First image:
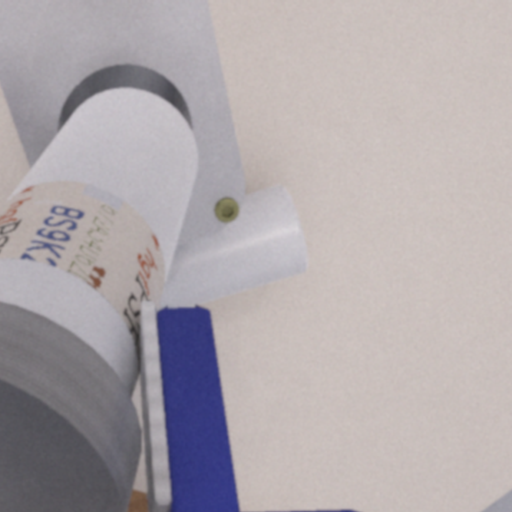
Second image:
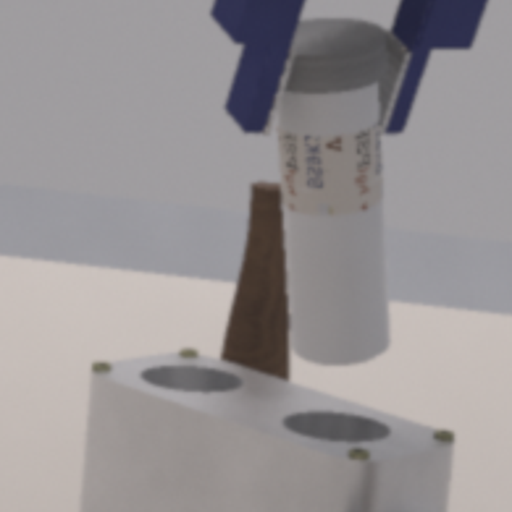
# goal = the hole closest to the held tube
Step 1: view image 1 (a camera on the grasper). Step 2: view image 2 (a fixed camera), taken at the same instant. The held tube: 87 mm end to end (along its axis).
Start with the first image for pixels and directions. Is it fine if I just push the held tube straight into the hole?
No. Tilt the held tube's back end 13 degrees right and 5 degrees up in the image, pivoting on its tip. Move the held tube 1 mm down in the image. Then slide it straight in.
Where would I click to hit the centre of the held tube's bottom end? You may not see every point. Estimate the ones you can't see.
[129, 157]
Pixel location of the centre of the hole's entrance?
[124, 135]
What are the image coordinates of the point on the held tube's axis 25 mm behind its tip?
[100, 213]
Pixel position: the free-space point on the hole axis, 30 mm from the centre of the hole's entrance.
[131, 178]
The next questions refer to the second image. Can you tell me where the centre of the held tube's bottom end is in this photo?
[341, 347]
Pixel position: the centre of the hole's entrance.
[336, 426]
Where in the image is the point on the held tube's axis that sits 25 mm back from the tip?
[336, 260]
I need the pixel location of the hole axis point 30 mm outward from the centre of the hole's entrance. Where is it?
[347, 317]
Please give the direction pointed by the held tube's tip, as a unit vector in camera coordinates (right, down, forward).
[0.04, 0.94, 0.34]
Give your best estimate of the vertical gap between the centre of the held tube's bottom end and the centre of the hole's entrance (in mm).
22
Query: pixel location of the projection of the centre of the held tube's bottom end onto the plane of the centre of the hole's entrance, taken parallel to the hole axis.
[333, 425]
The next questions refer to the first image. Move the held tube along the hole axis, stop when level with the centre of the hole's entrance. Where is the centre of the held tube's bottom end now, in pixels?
[125, 128]
